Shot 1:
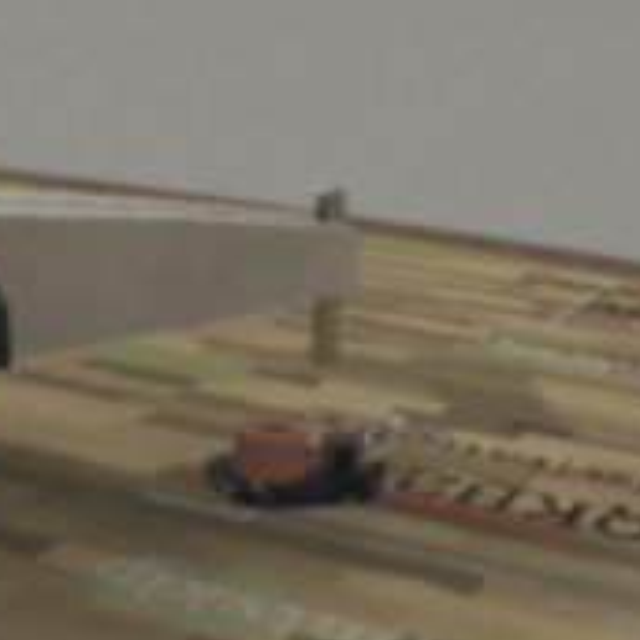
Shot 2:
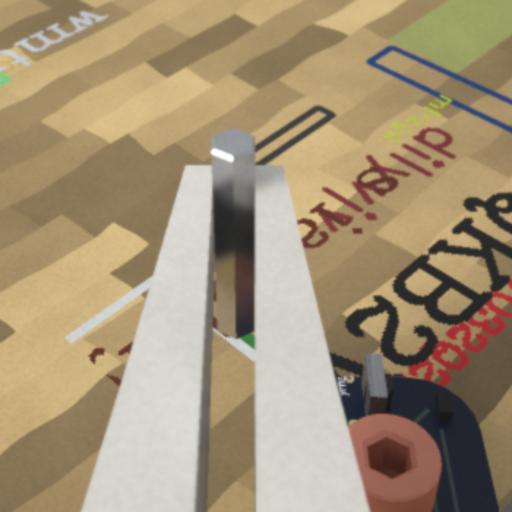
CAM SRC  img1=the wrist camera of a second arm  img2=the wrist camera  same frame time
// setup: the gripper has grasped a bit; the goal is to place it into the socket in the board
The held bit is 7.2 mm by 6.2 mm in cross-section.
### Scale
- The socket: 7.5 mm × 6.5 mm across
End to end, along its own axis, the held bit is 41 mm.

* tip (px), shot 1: [325, 364]
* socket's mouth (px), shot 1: [272, 427]
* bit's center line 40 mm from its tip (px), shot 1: [331, 193]
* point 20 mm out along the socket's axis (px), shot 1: [278, 337]
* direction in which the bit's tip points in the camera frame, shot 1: [-0.01, 0.95, 0.32]
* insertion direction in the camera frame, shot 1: [-0.06, 0.95, 0.31]
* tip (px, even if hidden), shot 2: [236, 324]
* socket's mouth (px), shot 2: [389, 454]
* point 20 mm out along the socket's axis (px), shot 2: [402, 373]
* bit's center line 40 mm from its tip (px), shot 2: [233, 147]
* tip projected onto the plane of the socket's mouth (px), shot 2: [236, 350]
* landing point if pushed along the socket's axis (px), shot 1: [323, 393]
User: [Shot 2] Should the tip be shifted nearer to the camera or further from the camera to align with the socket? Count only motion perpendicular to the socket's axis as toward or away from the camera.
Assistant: nearer
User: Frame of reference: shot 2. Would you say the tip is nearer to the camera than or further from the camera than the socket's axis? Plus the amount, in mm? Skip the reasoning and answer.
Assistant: further, 17.4 mm
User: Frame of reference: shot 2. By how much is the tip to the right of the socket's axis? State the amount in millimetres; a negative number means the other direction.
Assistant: -25.9
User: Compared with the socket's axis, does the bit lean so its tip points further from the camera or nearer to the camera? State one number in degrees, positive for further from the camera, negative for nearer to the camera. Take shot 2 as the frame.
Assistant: 3
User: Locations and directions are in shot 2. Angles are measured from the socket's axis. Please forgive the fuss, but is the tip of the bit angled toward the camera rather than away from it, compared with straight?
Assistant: No
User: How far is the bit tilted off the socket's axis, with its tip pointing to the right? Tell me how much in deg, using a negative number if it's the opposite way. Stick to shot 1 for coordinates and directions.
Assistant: 2
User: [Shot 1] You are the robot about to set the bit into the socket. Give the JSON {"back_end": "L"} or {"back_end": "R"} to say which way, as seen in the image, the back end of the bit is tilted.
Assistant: {"back_end": "L"}
